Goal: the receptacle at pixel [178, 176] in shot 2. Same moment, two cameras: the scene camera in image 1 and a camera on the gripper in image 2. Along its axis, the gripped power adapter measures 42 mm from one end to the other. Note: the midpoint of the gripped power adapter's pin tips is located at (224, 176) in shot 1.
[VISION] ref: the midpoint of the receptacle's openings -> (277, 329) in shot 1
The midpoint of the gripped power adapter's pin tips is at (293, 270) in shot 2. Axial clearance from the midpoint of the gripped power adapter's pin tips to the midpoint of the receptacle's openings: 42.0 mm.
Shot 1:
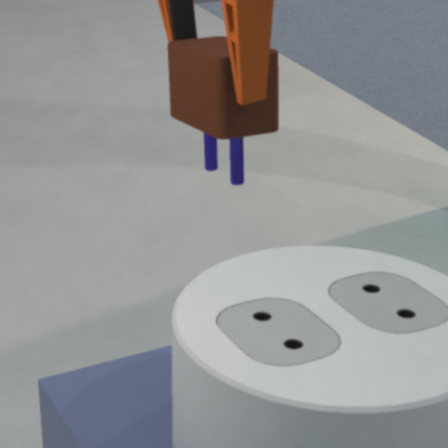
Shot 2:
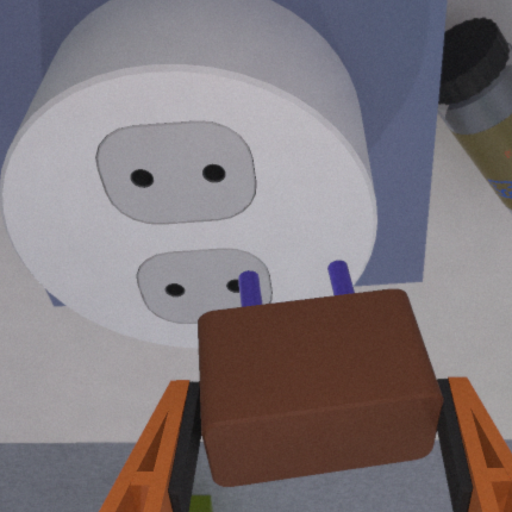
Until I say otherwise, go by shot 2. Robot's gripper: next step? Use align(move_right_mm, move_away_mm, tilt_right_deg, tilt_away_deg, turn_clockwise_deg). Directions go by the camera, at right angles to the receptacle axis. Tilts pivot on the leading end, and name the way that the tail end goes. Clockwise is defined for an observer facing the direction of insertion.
align(-28.4, 9.9, -6, 1, -2)
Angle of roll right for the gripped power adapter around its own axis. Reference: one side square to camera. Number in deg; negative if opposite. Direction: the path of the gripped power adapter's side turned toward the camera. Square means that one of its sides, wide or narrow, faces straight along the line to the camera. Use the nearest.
+5.4
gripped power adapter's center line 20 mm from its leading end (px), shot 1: (222, 115)
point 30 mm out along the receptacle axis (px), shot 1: (281, 244)
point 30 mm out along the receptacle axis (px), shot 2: (164, 255)
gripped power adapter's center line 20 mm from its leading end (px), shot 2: (306, 344)
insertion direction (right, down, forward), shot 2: [-0.04, -0.70, 0.71]
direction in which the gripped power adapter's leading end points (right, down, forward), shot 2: [-0.15, -0.69, 0.71]
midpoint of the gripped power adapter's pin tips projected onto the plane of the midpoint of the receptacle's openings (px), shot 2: (289, 155)
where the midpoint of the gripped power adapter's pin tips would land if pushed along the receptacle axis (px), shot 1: (221, 291)
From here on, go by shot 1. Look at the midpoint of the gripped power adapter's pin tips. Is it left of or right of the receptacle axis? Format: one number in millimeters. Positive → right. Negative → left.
-18.7
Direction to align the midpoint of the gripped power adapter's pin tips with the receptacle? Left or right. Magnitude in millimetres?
18.7 mm right
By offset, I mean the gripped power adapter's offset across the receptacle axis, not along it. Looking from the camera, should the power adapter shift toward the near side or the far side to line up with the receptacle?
Near side
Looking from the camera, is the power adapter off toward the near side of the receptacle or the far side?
Far side
